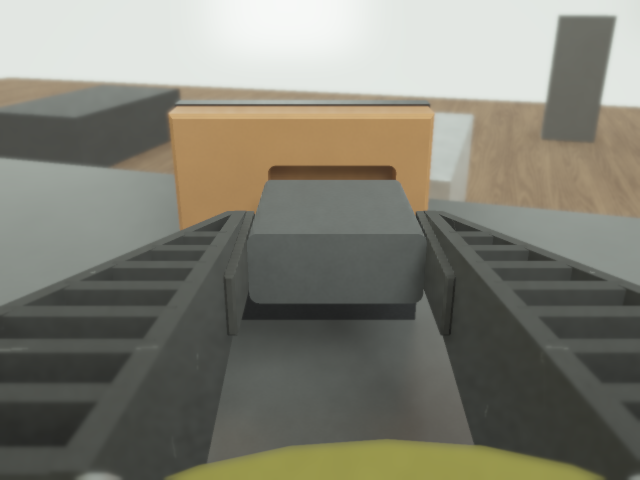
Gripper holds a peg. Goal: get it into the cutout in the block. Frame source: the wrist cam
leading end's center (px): (332, 208)
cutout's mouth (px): (332, 192)
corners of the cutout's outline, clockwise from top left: (267, 165), (396, 165), (394, 218), (269, 218)
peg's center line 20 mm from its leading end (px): (334, 235)
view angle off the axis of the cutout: 18°
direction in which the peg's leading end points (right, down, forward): [0.00, -0.37, 0.93]
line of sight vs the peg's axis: 19°
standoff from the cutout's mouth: 13.5 mm
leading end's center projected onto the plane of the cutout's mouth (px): (331, 192)
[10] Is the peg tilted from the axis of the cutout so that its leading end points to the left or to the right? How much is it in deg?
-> 0°
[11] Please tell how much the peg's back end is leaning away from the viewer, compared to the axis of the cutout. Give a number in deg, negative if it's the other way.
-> -1
